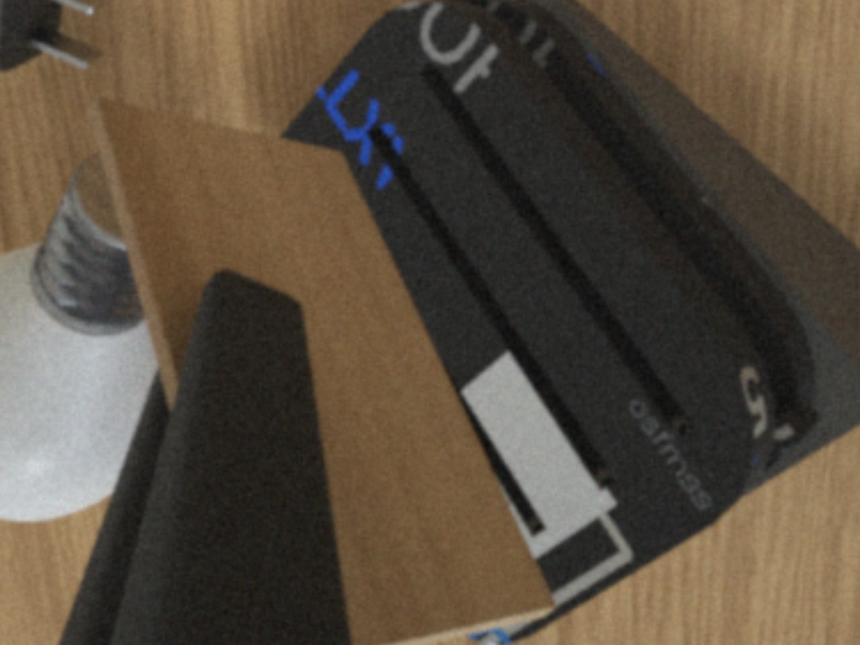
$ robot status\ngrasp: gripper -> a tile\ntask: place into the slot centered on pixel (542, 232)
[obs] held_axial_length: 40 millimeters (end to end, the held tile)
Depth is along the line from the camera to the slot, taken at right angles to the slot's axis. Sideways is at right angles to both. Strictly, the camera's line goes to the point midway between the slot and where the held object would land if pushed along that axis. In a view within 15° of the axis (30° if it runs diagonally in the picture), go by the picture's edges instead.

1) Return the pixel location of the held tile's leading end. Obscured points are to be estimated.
[427, 348]
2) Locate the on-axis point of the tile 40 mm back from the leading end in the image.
[159, 333]
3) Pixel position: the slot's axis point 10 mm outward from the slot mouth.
[504, 246]
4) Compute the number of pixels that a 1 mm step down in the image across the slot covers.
7.1
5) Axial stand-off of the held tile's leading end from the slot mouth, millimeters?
28.6 mm
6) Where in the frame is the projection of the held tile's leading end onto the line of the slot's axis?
[421, 278]
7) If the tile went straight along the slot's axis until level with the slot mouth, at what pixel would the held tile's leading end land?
[548, 291]
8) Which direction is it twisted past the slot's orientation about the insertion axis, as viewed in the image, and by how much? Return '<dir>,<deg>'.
counterclockwise,4
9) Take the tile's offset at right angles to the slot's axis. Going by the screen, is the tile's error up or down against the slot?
The error is down on the screen.
